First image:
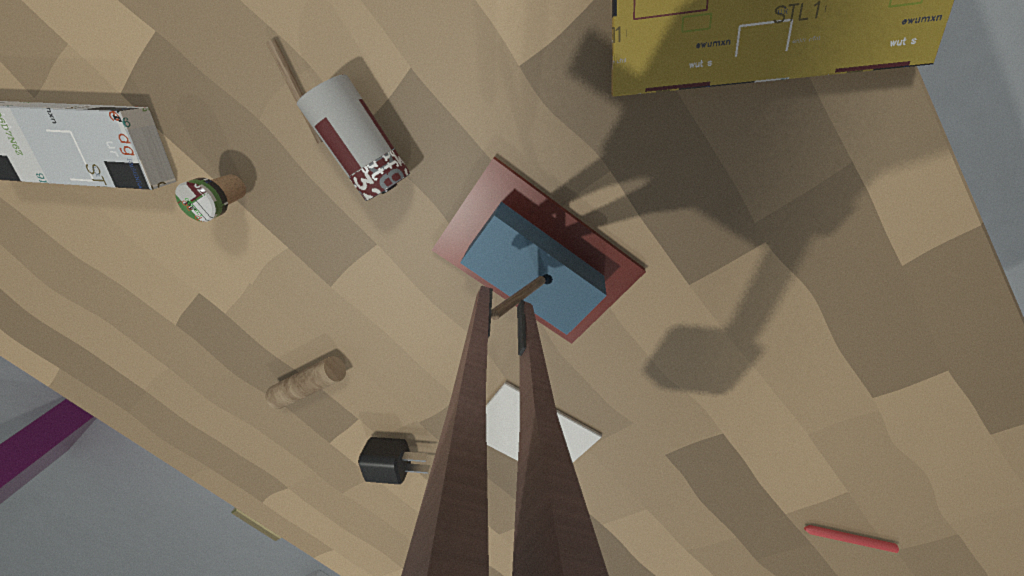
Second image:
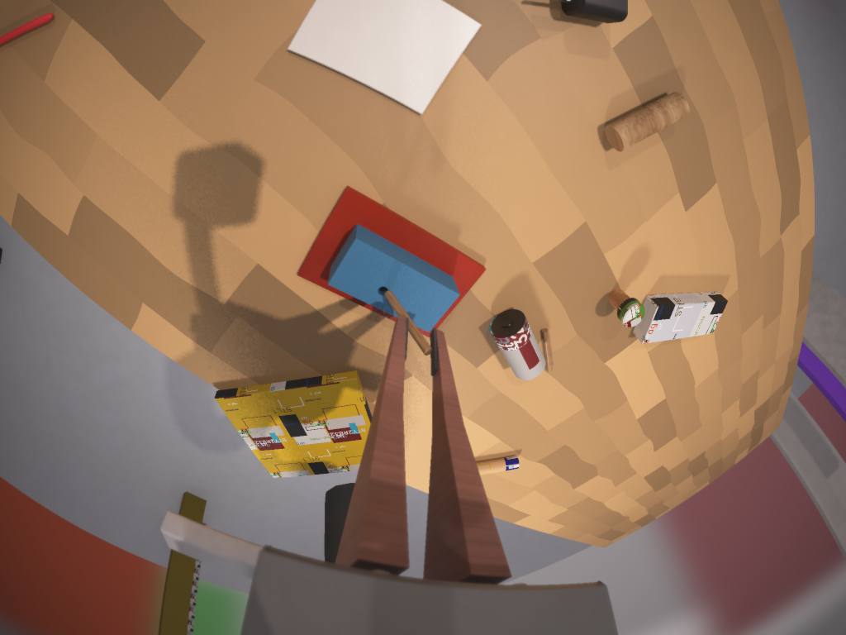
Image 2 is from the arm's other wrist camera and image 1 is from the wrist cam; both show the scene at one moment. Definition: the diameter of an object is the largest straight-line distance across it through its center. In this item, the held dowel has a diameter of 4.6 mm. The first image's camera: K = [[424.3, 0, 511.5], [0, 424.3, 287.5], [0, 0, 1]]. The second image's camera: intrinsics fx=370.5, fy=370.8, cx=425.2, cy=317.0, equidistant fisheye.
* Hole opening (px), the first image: [546, 279]
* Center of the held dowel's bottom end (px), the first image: [541, 280]
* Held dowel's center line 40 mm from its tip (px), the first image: [501, 309]
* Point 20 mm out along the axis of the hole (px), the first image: [544, 300]
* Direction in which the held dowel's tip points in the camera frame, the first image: [0.46, -0.31, 0.83]
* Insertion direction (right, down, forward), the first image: [0.13, -0.49, 0.86]
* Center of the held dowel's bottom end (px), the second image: [388, 293]
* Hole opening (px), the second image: [383, 291]
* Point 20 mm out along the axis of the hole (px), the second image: [384, 311]
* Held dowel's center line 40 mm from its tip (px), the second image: [422, 343]
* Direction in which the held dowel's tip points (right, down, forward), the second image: [-0.47, -0.62, 0.62]
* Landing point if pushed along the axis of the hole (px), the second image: [388, 291]
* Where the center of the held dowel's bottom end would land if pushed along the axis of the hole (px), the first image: [541, 278]
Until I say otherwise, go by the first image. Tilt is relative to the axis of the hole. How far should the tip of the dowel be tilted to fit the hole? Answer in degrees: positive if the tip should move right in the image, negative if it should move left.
-21°
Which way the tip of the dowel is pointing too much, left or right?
It points too much to the right.
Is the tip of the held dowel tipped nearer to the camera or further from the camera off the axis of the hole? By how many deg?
Further, 7°
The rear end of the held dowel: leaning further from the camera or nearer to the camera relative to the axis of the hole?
Nearer
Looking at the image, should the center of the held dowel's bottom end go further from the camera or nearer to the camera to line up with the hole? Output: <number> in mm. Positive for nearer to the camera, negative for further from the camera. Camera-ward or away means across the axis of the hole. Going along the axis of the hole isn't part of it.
0
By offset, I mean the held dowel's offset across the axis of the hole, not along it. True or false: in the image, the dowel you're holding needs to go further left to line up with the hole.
False
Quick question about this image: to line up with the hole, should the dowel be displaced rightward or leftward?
It should be displaced rightward.
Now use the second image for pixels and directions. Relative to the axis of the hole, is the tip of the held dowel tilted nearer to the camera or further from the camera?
Nearer
